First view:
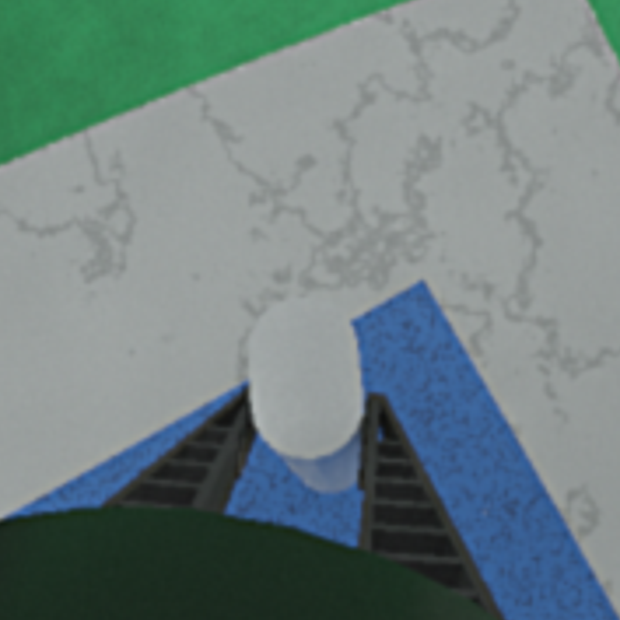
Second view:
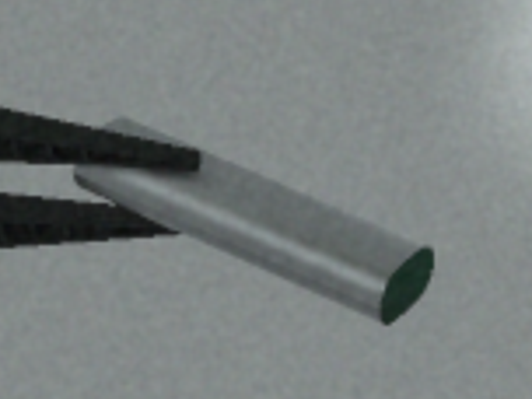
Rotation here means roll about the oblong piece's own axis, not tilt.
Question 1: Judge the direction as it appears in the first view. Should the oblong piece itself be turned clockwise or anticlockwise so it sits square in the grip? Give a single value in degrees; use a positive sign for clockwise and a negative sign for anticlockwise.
10
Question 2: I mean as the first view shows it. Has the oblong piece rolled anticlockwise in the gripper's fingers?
yes
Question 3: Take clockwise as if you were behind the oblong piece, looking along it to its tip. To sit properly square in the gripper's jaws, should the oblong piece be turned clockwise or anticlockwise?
clockwise
